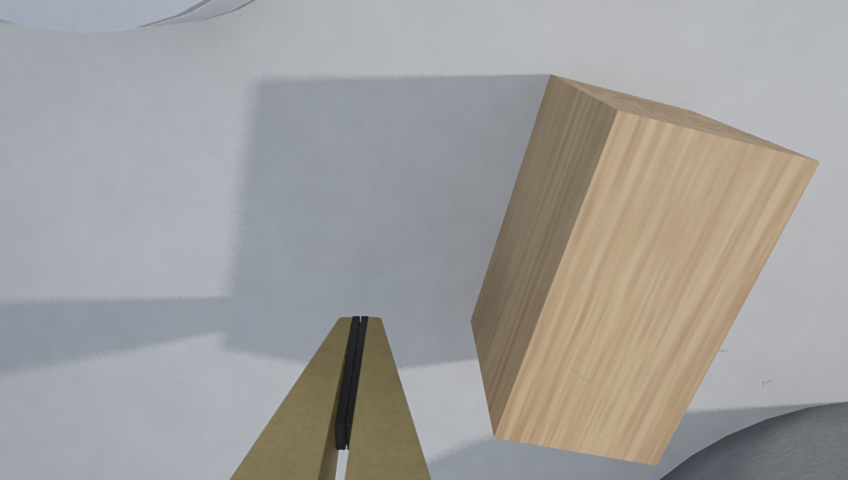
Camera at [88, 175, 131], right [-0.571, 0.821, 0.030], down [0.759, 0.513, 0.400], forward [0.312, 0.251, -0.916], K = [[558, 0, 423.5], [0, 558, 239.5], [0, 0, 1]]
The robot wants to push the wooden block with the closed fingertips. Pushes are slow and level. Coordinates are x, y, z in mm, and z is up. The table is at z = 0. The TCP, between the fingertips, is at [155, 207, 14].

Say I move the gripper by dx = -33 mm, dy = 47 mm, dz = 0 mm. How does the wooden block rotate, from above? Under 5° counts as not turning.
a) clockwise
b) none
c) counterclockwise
c
